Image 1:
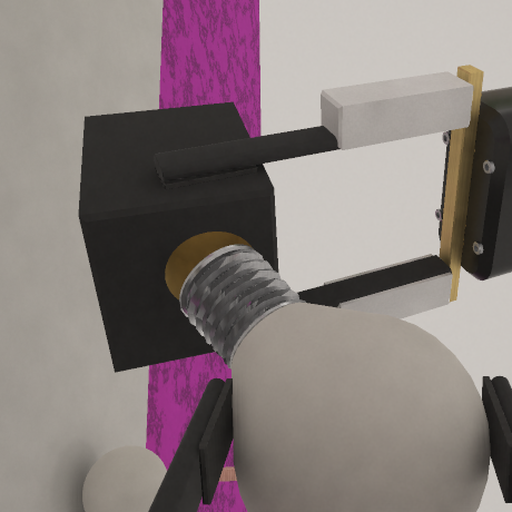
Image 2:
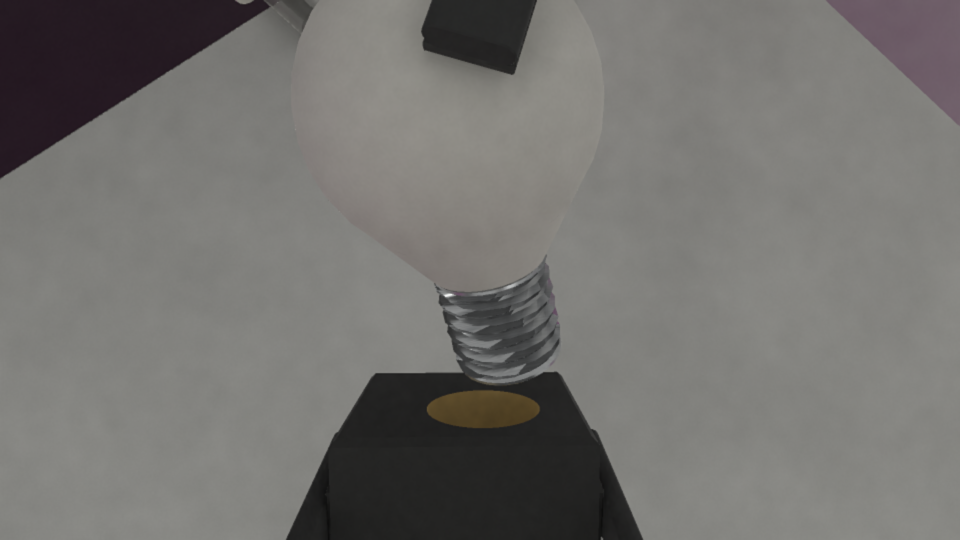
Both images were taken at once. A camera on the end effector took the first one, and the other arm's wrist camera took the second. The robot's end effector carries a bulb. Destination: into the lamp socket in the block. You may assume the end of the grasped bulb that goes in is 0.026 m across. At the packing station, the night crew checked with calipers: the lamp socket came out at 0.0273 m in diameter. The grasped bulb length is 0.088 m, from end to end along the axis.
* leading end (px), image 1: (218, 279)
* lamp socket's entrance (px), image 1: (212, 271)
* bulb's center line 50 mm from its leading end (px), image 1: (335, 410)
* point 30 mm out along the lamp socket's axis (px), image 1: (228, 335)
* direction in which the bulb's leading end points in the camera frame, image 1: [-0.65, -0.56, 0.51]
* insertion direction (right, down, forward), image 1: [-0.32, -0.48, 0.82]
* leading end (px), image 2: (510, 351)
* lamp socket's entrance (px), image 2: (483, 407)
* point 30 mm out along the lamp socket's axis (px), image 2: (482, 284)
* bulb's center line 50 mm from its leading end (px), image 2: (461, 154)
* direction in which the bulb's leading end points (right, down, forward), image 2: [0.22, 0.85, 0.48]
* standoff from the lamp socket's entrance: 14 mm
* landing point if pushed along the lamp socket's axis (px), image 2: (510, 407)
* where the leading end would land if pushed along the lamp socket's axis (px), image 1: (211, 252)
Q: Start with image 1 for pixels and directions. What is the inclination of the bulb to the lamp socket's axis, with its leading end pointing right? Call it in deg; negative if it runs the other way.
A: -22
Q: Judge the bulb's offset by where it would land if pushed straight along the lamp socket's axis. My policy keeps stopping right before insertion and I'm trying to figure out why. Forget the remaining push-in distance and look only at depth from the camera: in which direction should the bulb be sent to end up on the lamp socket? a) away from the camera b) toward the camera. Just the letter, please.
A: a
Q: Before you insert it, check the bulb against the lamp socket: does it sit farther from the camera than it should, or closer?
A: Closer
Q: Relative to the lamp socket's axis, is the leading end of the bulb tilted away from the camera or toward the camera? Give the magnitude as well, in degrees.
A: toward, 16°
